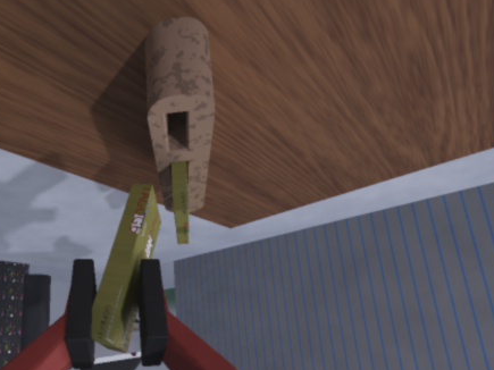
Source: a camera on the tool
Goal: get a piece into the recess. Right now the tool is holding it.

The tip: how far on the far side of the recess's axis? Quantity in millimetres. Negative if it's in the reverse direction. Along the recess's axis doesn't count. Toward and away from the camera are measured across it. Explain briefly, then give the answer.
Tip at (148, 203), recess at (177, 134)
Gap along the axis ≈ 32.2 mm
Pushed straight in, it lands at (146, 134)
Its miss has a component of 1.6 px to the near side
Scale that way ≈ 1.43 px/mm
Offset = 1.6 / 1.43 = 1.1 mm
Answer: -1.1
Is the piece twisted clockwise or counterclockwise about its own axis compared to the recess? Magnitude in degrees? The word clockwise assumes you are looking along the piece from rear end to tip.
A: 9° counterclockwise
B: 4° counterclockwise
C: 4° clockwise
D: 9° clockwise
B
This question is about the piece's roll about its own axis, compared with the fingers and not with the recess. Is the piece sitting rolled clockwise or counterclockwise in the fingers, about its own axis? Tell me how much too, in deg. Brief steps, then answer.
Across its tip, its midline runs from (140, 202) to (156, 203)
Square in the fingers, that would run from (140, 201) to (156, 205)
So it's rolled about 16° counterclockwise
Answer: 16° counterclockwise
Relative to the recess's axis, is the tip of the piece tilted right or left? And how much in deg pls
14° right
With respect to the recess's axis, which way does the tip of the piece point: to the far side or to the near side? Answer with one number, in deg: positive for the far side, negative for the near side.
+12
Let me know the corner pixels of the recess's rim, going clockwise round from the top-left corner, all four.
(165, 114), (186, 112), (187, 150), (169, 151)
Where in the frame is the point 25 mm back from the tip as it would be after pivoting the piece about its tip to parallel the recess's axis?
(150, 261)
